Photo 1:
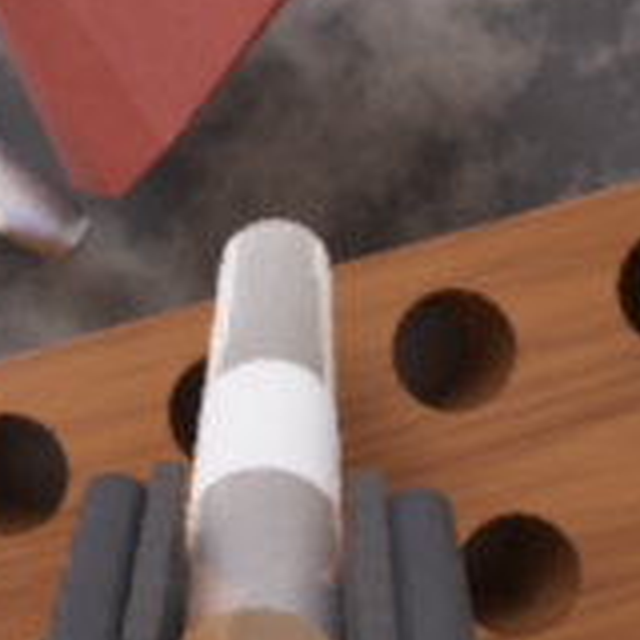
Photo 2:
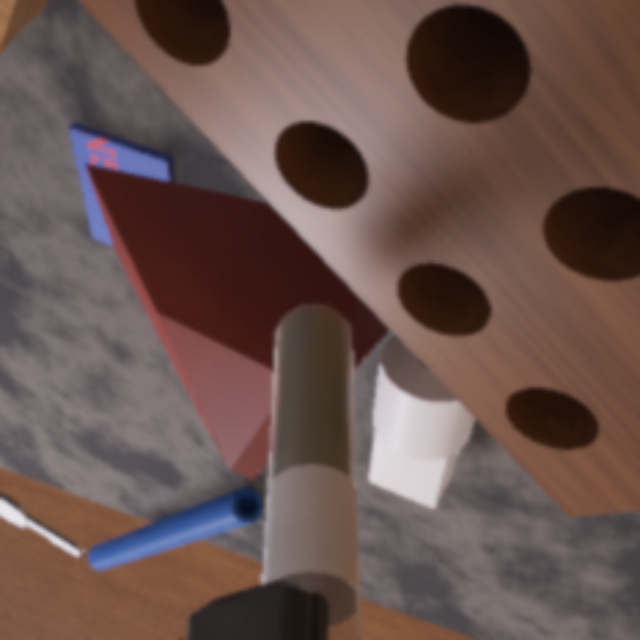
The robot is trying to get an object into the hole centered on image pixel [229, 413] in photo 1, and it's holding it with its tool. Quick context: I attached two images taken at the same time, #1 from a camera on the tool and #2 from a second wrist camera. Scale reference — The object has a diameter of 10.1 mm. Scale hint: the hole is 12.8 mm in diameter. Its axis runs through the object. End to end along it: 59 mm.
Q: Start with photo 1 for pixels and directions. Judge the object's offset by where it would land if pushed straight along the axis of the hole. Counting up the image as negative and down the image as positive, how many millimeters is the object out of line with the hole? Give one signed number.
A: -14.3 mm
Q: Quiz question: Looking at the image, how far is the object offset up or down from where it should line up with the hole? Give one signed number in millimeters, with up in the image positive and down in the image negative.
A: +14.3 mm
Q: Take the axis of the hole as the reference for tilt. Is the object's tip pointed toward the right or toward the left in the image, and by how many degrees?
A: Toward the right, 4°
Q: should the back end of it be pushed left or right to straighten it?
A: right
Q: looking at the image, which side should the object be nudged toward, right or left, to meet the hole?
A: left
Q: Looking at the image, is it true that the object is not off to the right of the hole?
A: No
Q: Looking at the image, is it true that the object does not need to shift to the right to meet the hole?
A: Yes
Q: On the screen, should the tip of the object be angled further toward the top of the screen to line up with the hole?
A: No
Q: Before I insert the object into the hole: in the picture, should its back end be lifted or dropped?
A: Lifted
